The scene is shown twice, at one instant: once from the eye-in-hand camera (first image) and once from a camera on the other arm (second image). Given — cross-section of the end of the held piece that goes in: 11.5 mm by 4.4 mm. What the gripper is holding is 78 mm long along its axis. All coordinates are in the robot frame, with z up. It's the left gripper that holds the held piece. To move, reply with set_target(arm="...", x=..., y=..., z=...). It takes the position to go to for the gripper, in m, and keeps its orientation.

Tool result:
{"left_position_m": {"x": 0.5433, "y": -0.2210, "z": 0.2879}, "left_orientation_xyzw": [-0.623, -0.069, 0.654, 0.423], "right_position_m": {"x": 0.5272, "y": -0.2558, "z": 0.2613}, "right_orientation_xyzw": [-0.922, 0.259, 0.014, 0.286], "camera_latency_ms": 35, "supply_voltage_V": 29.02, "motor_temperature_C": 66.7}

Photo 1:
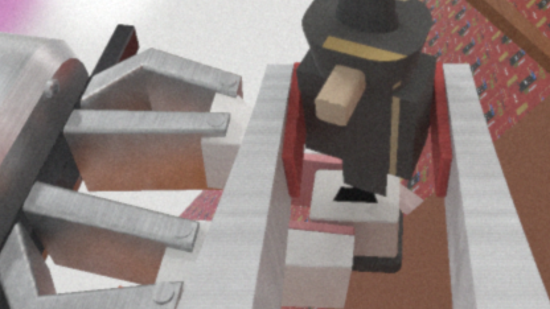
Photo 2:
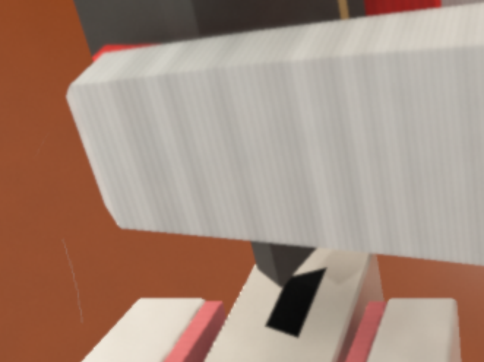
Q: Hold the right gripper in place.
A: set_target(arm="right", x=0.5272, y=-0.2558, z=0.2613)
